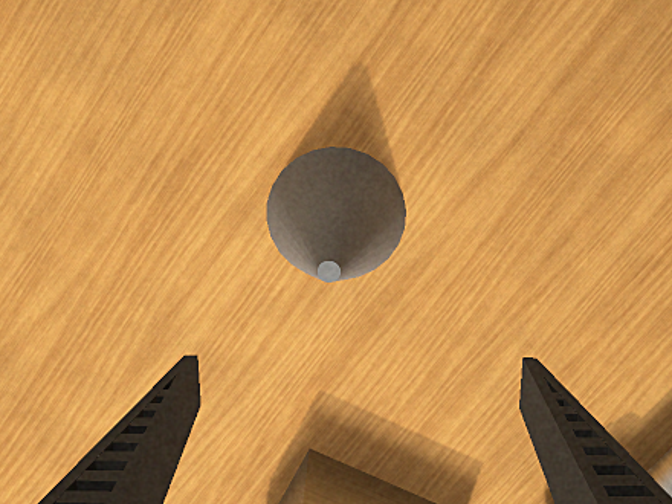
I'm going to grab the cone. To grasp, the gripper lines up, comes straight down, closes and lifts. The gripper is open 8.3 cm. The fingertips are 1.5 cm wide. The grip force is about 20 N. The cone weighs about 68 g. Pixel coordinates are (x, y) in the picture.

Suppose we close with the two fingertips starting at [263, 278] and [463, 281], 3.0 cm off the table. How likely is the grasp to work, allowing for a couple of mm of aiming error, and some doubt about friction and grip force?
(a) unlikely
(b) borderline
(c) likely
a
